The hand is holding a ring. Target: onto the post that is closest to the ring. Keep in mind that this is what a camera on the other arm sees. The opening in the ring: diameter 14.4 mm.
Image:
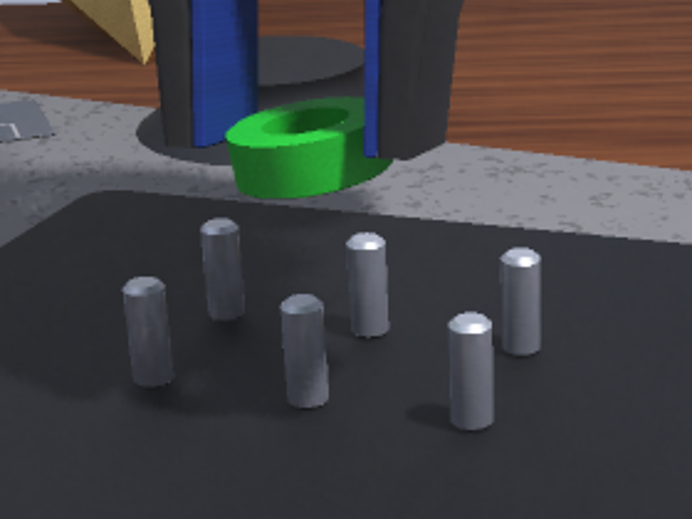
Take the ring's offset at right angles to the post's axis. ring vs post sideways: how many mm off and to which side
3.7 mm, right
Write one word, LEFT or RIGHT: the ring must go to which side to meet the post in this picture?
LEFT
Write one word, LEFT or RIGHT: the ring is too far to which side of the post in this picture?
RIGHT
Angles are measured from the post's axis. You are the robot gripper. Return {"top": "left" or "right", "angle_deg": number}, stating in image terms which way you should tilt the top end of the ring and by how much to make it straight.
{"top": "right", "angle_deg": 7}
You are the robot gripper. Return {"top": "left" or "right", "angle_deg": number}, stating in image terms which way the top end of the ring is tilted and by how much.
{"top": "left", "angle_deg": 7}
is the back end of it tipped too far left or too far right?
left
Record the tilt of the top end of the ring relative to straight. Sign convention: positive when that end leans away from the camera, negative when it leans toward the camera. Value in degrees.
2°
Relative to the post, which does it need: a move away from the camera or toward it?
away
